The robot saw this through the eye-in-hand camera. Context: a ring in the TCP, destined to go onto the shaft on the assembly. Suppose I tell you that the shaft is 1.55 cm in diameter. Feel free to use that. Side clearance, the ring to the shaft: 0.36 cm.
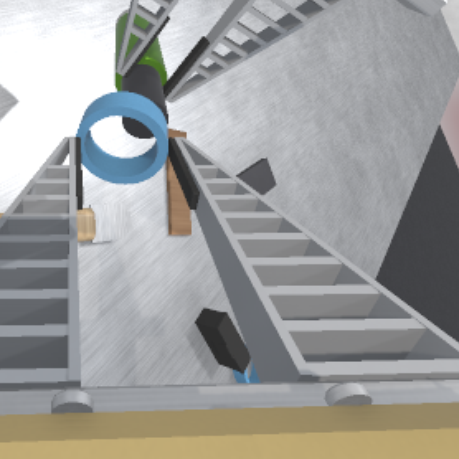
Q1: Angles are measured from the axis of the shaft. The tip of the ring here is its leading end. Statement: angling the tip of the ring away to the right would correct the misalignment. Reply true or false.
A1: false

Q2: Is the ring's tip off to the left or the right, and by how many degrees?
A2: The right, 5°

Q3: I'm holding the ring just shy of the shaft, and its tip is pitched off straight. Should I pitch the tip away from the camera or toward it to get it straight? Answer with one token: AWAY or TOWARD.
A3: TOWARD

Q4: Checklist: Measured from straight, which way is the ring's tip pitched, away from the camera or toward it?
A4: The tip is pitched 4° away from the camera.

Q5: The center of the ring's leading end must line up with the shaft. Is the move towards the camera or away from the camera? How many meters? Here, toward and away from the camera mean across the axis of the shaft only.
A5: Towards, 0.002 m

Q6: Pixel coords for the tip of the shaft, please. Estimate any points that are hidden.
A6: (145,120)

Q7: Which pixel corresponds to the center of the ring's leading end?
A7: (123,129)

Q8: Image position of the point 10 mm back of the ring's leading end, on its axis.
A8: (120,146)

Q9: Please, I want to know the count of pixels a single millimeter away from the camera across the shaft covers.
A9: 2.5

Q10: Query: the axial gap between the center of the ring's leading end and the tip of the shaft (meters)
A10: 0.002 m

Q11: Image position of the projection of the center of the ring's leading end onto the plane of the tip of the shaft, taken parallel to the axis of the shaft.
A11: (123,127)
